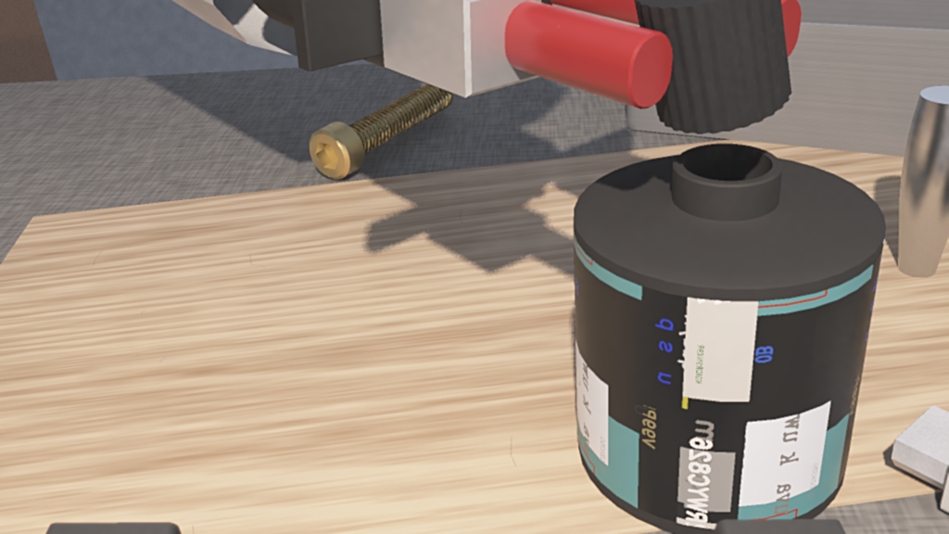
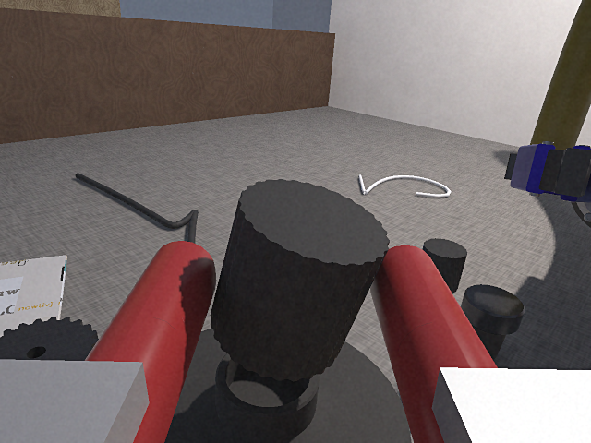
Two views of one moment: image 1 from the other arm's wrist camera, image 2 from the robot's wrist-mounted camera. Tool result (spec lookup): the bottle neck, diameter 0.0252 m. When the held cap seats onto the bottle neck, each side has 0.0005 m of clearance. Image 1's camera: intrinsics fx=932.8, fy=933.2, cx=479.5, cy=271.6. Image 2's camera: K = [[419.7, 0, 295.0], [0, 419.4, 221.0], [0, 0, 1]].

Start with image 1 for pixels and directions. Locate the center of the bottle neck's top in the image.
(727, 162)
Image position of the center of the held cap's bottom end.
(723, 101)
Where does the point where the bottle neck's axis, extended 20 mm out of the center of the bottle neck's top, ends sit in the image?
(732, 81)
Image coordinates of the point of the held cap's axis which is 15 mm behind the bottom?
(713, 40)
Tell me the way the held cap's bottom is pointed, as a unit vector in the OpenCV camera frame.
[0.28, 0.79, 0.54]
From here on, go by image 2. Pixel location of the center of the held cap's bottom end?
(276, 325)
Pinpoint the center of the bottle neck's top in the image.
(268, 372)
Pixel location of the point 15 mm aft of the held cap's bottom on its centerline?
(295, 273)
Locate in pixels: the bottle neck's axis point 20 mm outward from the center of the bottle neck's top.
(272, 304)
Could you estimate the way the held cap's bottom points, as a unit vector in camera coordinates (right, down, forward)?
[-0.28, 0.84, 0.47]
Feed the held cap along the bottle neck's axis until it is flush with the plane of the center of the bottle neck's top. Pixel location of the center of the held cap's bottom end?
(273, 376)
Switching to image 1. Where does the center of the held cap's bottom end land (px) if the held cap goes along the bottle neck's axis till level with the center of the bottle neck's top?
(719, 163)
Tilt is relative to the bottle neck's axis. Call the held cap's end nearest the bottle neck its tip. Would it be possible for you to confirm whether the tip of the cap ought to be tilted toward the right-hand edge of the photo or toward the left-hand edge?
It ought to be tilted toward the left-hand edge.
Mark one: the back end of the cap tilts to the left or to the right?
left
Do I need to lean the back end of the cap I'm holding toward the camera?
No.
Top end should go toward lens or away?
away
